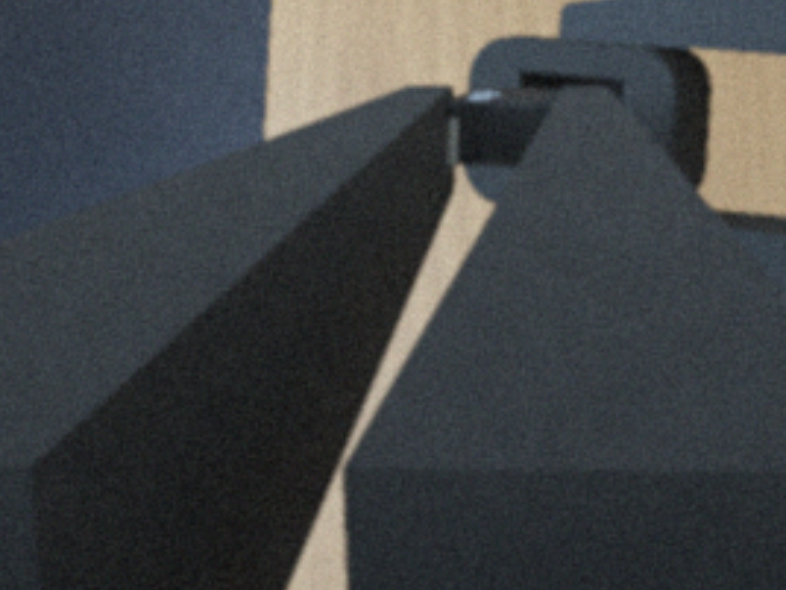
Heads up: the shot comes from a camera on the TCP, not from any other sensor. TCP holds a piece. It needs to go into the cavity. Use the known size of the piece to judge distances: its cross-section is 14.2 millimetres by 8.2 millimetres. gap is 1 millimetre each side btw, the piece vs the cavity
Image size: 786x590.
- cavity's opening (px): (570, 111)
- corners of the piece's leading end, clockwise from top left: (482, 92), (572, 93), (571, 141), (482, 140)
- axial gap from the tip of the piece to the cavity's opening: 10 mm
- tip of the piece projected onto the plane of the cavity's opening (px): (553, 113)
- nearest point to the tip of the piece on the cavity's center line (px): (545, 114)
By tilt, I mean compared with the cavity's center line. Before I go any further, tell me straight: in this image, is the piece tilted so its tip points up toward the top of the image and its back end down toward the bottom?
Yes
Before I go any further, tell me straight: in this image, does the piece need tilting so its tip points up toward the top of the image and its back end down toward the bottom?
No
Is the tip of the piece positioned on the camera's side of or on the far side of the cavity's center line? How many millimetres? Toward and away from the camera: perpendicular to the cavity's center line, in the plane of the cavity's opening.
3 mm to the far side
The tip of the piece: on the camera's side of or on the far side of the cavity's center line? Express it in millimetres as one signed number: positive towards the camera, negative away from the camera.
-3
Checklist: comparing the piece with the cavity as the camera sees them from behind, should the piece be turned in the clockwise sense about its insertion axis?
Yes
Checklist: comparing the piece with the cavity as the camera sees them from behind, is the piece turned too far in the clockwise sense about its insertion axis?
No
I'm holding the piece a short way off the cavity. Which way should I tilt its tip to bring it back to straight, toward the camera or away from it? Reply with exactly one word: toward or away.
toward
